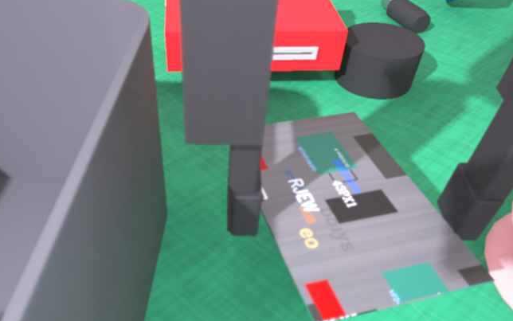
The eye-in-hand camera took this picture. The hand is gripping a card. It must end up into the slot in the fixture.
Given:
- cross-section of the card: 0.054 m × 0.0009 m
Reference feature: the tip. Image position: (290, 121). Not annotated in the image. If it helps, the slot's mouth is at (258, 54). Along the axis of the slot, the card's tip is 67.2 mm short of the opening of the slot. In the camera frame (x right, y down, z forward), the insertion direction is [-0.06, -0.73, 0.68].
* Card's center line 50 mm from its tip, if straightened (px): (317, 213)
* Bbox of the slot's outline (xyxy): [206, 53, 311, 56]

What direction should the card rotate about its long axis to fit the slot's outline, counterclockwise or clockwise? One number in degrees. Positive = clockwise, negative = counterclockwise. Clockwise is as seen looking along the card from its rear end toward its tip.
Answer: 0

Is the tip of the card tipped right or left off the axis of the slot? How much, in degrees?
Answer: Left, 11 deg

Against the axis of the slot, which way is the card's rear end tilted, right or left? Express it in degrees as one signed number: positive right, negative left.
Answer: 11
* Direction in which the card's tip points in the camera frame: [-0.27, -0.71, 0.65]
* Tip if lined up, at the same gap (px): (279, 135)
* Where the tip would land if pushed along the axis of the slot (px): (267, 42)

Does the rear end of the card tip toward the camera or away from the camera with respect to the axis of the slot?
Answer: Away

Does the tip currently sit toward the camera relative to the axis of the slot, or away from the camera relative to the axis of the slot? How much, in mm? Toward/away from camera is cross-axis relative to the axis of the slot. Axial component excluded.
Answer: Toward, 5 mm

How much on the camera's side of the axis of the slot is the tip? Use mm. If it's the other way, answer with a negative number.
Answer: 5
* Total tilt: 12 deg
